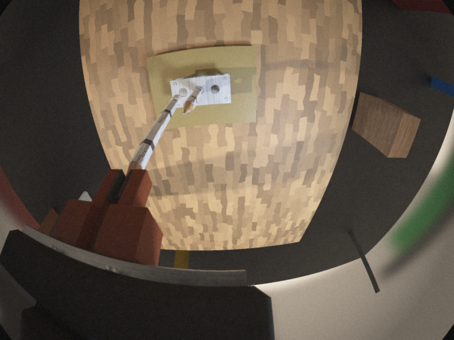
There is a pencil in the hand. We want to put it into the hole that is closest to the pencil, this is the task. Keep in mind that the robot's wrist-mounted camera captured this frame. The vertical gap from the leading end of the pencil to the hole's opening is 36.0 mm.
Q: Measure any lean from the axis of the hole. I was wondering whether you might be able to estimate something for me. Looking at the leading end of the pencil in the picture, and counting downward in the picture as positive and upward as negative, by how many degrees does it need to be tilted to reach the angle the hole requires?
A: +7°
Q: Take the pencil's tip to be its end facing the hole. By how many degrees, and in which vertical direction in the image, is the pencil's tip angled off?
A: 7° up
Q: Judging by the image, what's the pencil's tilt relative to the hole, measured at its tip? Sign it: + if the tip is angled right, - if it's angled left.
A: 2°
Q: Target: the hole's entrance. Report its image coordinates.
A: (183, 92)
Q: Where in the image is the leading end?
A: (177, 98)
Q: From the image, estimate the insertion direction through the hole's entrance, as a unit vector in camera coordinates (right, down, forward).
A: [-0.05, -0.58, 0.81]
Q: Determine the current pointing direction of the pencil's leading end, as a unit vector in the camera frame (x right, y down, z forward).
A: [-0.02, -0.68, 0.73]
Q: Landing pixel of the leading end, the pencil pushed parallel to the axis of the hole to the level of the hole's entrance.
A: (183, 93)
